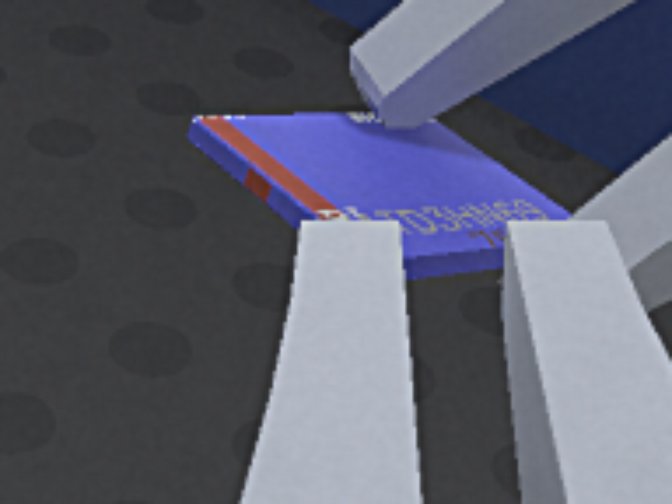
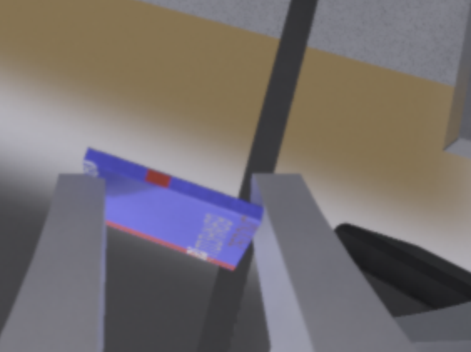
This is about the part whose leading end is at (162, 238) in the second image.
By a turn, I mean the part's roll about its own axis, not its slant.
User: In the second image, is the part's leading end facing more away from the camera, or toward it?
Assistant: Away
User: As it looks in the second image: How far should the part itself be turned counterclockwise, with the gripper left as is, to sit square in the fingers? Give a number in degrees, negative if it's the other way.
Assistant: 18.9
